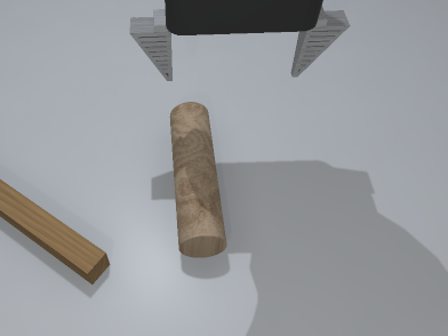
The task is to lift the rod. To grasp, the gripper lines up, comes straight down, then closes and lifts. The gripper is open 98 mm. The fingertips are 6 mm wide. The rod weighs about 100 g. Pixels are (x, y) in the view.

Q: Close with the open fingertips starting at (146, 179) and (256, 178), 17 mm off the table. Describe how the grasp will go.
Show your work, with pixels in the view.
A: Way in: clear.
The fingers overlap it by 21 mm from their tips.
Width at the pads: 38 mm
Once gripped, the pads press on it head-on.
Weight: about 100 g
Center of mass: (195, 174), 4 mm horizontally from the middle of where it's gripped
The pads can hold that.
Answer: It's held firmly, and lifts cleanly.
